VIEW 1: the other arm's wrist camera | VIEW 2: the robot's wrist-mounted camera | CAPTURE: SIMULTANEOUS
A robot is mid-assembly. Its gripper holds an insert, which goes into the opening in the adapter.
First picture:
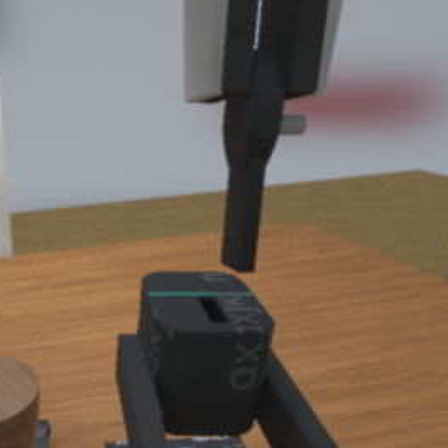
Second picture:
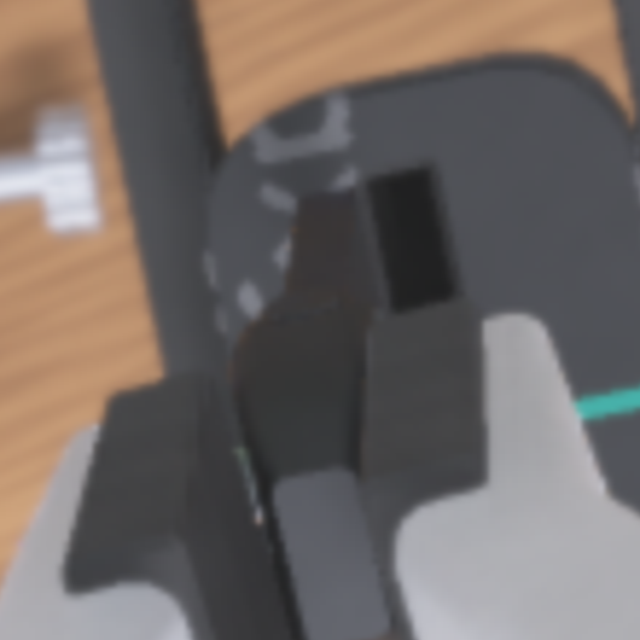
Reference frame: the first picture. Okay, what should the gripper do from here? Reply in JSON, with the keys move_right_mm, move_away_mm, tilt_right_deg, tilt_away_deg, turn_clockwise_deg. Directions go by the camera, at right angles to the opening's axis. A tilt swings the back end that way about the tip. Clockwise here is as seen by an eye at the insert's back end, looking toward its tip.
{"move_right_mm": -3.3, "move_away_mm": -0.3, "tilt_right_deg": 4, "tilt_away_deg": -11, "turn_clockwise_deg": 0}
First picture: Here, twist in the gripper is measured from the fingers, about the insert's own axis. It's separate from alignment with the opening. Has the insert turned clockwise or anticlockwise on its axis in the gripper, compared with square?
Clockwise
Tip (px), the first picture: (236, 268)
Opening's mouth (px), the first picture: (214, 309)
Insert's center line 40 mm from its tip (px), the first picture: (256, 64)
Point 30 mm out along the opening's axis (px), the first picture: (235, 173)
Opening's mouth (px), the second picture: (419, 287)
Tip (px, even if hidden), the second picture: (351, 300)
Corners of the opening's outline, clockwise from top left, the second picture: (364, 178), (428, 166), (474, 394), (410, 407)
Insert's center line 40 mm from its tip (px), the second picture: (332, 544)
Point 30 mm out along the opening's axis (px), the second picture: (391, 339)
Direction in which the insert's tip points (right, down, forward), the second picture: [0.00, -0.34, 0.94]
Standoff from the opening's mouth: 10.1 mm
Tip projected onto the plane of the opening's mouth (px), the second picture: (362, 285)
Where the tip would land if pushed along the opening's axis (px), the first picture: (229, 310)
